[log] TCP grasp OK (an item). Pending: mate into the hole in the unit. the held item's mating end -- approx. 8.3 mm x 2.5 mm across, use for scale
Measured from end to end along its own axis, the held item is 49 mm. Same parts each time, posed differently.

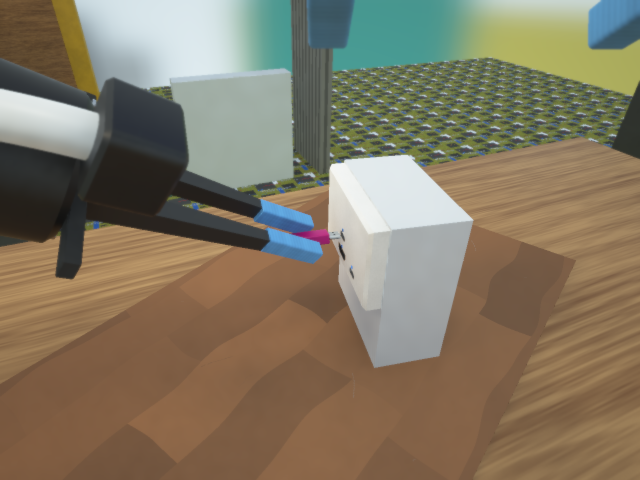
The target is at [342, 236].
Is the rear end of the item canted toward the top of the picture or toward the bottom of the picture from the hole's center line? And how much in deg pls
1° down

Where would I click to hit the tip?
[339, 234]

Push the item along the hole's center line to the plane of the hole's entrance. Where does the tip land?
[341, 234]

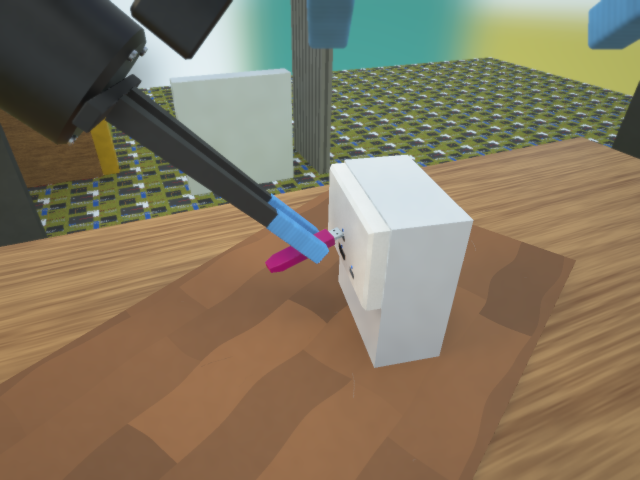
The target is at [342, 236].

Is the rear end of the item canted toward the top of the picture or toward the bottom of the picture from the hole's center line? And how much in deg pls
19° down

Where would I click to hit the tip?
[340, 231]

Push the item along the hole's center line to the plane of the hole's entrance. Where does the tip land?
[342, 231]

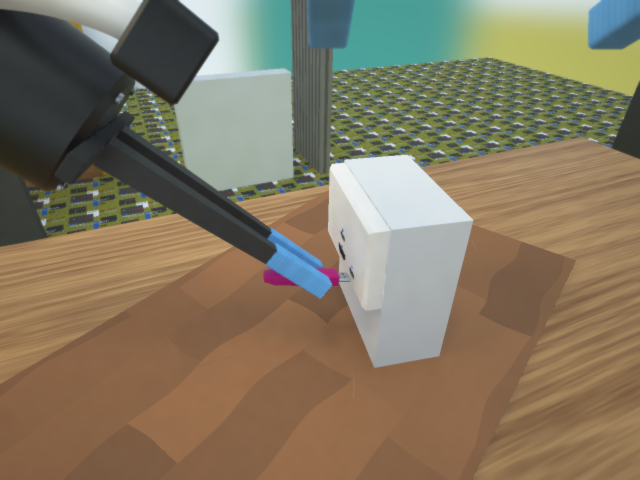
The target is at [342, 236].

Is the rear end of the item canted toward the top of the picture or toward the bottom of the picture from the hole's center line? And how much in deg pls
8° up

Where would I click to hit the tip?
[348, 277]

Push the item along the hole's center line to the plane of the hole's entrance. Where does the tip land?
[352, 276]

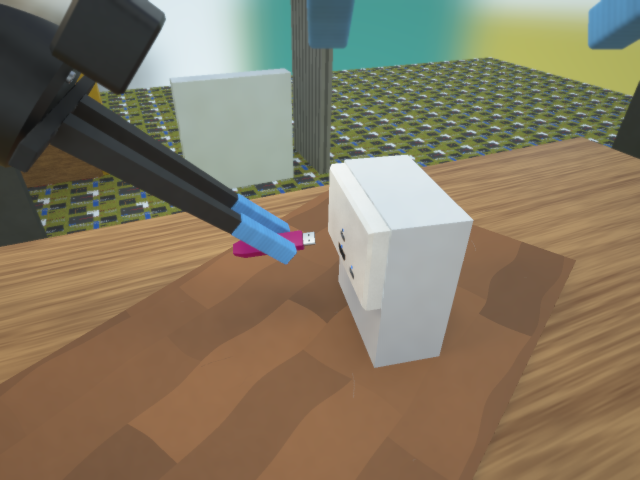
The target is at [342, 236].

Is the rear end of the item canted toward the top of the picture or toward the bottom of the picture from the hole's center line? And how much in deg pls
2° down

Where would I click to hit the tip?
[314, 238]

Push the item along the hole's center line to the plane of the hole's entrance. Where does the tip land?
[344, 234]

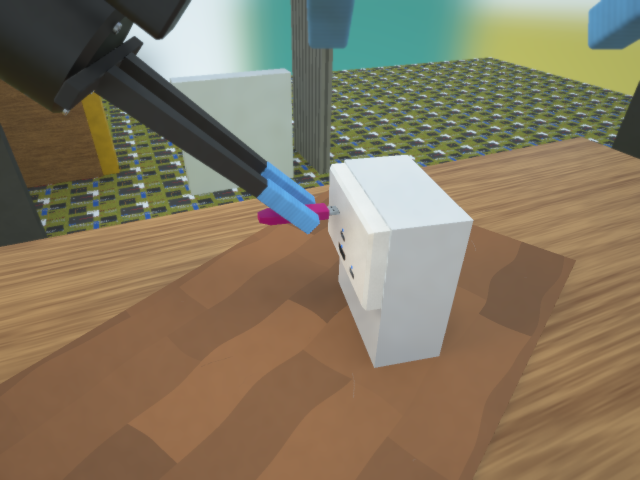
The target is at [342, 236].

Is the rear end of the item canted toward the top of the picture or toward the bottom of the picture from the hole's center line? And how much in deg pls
0°

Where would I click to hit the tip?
[337, 210]

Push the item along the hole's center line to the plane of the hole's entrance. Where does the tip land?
[338, 209]

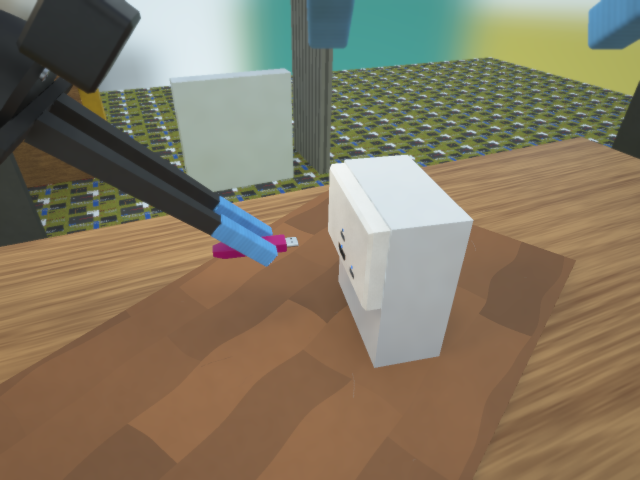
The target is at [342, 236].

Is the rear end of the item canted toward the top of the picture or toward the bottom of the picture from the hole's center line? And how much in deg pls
0°

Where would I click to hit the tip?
[297, 241]

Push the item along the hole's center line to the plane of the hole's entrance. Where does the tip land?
[342, 236]

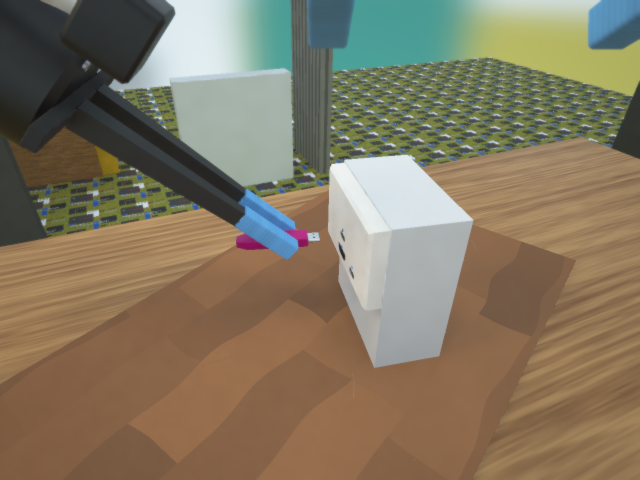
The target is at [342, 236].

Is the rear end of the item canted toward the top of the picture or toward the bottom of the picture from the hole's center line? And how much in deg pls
3° up

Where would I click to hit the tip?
[319, 237]

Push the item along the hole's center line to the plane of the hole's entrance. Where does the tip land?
[342, 234]

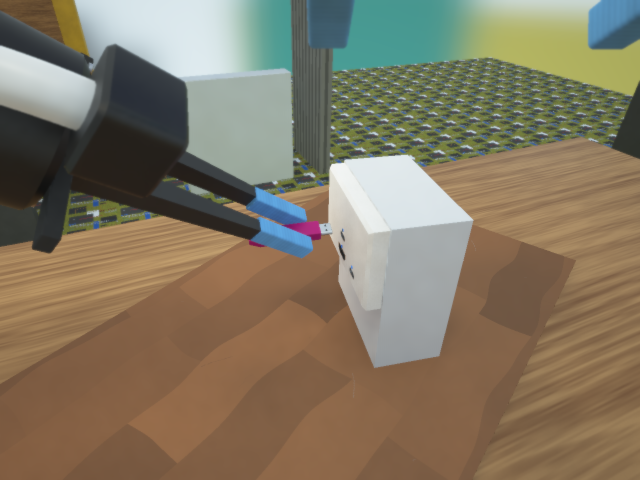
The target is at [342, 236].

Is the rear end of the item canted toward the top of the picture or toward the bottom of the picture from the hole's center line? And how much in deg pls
1° down

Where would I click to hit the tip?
[331, 228]

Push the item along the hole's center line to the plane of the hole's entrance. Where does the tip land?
[342, 227]
